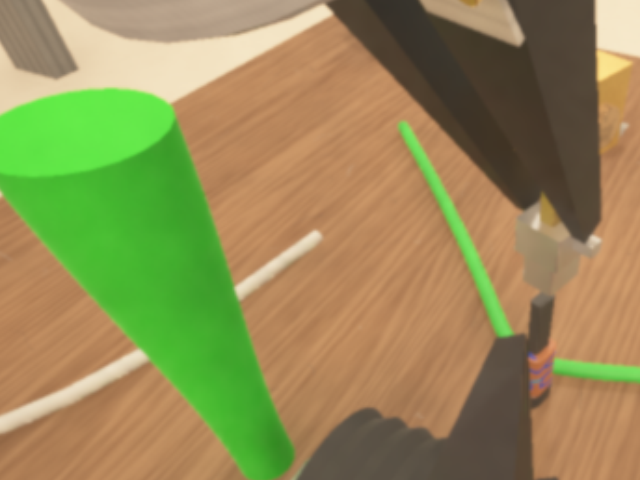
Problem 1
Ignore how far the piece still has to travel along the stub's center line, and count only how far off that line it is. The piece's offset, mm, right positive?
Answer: 1.7 mm
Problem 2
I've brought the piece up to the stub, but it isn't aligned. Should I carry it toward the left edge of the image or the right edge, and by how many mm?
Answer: The left edge, 1.7 mm
